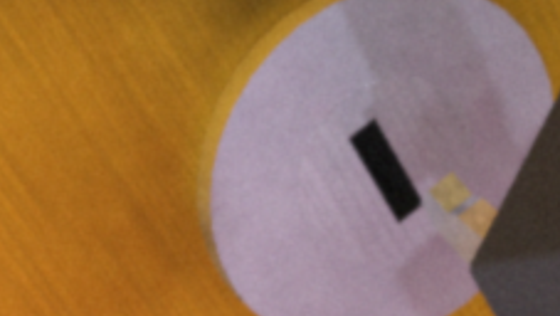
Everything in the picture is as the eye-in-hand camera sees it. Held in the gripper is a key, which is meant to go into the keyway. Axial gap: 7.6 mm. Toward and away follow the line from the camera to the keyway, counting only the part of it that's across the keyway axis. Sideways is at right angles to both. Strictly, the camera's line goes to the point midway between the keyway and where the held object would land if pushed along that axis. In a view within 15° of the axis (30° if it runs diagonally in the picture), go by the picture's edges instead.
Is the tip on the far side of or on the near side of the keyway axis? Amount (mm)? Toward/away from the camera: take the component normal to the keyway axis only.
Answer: 0 mm
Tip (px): (440, 206)
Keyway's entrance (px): (386, 171)
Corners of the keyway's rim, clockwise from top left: (347, 138), (374, 117), (424, 203), (398, 224)
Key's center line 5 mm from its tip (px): (478, 231)
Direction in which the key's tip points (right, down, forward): [-0.29, -0.41, 0.86]
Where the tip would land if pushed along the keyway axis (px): (387, 171)
